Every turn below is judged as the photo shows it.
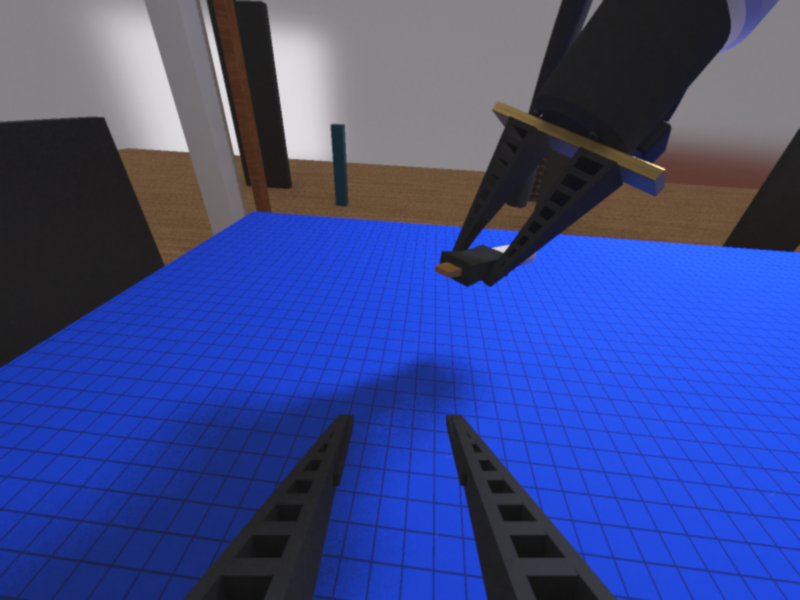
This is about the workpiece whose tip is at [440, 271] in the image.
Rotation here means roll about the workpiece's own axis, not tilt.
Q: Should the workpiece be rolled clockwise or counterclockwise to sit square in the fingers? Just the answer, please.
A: Clockwise

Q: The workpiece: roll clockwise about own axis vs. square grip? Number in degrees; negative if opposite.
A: -15.2
